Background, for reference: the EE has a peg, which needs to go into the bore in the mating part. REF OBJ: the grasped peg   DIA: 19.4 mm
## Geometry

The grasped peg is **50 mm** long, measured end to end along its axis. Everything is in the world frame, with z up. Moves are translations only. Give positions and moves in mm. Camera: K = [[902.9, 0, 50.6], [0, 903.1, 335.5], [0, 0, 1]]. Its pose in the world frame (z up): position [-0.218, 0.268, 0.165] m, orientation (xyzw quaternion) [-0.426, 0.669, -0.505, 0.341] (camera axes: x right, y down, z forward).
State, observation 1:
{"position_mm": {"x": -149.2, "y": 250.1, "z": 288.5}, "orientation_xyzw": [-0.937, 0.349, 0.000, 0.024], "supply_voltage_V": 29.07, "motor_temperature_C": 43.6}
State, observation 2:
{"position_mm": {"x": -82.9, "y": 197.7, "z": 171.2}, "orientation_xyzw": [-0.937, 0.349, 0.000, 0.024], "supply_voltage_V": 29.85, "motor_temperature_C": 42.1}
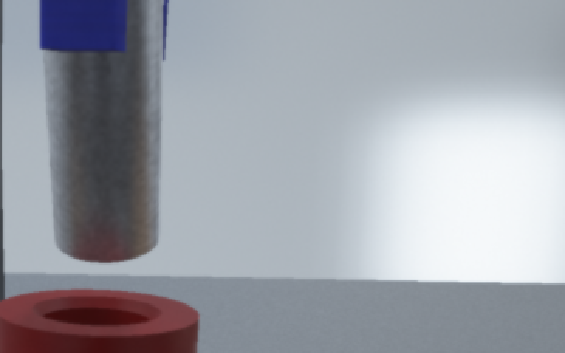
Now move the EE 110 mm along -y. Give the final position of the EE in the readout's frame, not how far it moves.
{"x": -82.9, "y": 87.7, "z": 171.2}
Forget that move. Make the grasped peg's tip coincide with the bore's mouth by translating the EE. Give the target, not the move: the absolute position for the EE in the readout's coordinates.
{"x": -87.9, "y": 202.5, "z": 159.0}
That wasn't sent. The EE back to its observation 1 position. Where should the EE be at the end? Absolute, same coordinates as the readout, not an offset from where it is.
{"x": -149.2, "y": 250.1, "z": 288.5}
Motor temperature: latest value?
42.1 C
